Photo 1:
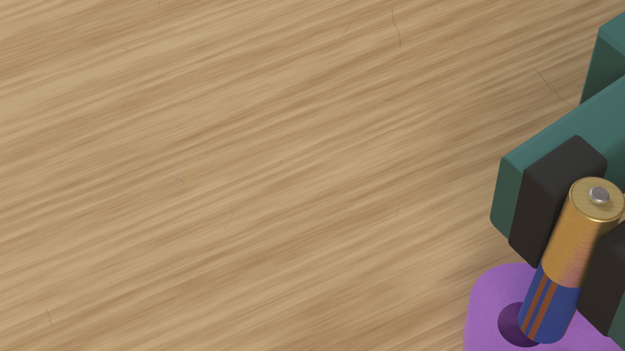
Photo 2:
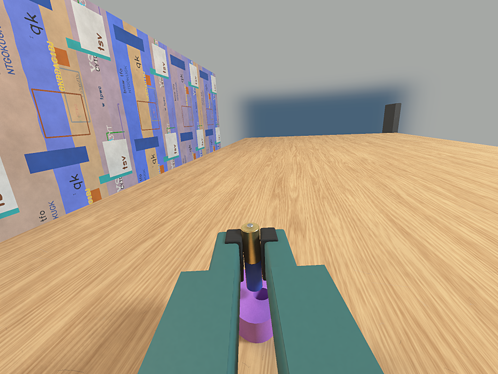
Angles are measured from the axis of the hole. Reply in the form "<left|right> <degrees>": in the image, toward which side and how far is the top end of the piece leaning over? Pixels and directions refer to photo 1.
right 4
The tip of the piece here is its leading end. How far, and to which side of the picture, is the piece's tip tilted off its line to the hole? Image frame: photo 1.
4° to the left
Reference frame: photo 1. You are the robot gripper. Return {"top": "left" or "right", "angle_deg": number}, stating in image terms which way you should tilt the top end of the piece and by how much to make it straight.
{"top": "left", "angle_deg": 4}
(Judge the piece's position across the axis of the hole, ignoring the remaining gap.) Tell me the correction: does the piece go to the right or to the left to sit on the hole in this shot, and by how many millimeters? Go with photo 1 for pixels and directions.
To the left, 4 millimeters
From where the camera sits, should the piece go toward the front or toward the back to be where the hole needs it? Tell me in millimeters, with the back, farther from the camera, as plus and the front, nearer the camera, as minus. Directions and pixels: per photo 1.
+2 mm
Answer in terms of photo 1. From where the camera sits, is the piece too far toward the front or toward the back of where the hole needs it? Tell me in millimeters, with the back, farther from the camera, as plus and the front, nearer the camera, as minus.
-2 mm
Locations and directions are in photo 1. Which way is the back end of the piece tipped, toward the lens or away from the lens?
Away from the lens
